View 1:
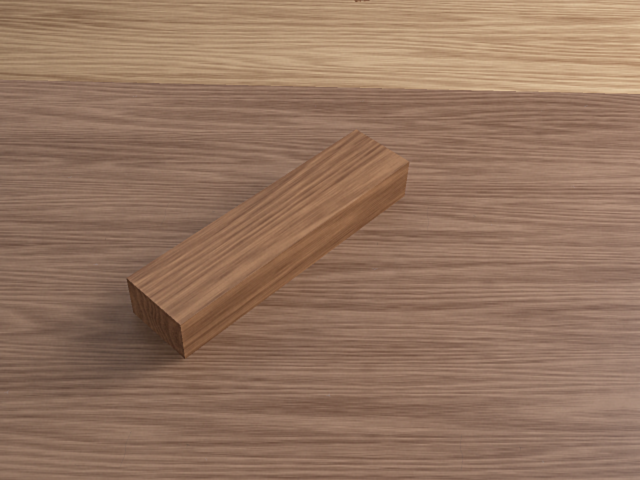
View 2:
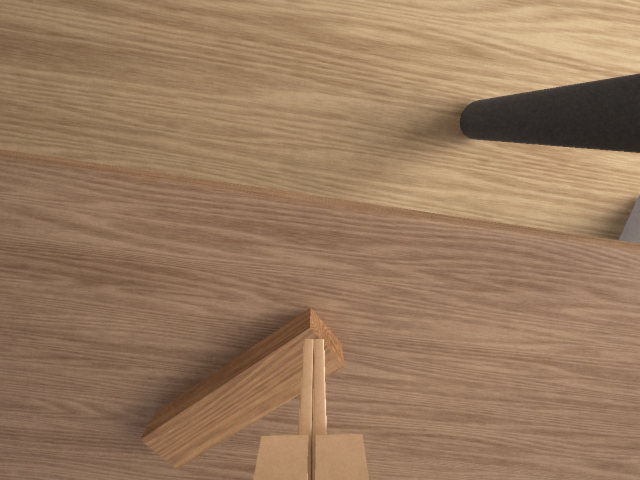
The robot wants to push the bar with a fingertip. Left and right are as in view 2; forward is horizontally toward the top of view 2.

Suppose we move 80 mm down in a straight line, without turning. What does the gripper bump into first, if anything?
Nothing
